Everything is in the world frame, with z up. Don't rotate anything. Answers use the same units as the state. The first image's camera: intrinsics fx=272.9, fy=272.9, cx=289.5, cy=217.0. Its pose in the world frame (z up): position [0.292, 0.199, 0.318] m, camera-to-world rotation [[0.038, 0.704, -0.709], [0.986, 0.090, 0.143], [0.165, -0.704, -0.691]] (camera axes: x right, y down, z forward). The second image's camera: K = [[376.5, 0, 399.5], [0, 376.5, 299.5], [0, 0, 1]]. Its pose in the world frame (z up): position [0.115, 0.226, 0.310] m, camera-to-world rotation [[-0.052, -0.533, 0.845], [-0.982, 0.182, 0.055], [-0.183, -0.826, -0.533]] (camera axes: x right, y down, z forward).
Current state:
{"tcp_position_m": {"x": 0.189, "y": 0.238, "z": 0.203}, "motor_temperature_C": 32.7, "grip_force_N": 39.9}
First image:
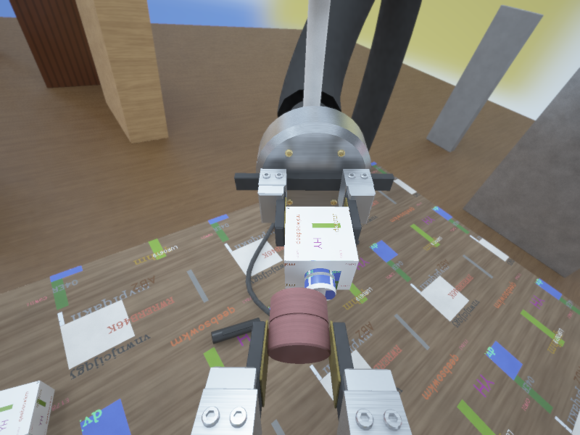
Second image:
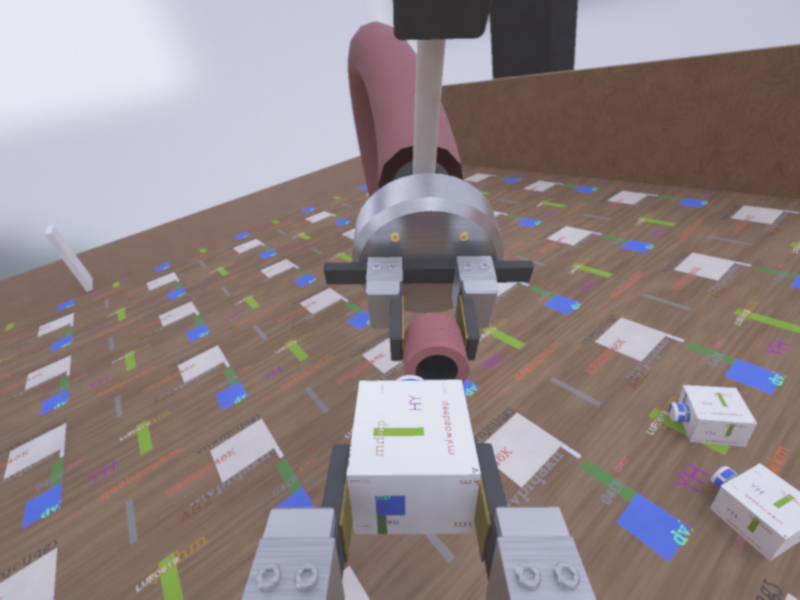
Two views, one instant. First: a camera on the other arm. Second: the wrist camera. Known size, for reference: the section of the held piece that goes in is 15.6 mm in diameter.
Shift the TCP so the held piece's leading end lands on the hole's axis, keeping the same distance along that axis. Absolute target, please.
{"x": 0.189, "y": 0.226, "z": 0.206}

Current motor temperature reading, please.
32.7 C

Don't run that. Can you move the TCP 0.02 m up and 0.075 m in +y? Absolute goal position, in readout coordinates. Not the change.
{"x": 0.189, "y": 0.313, "z": 0.223}
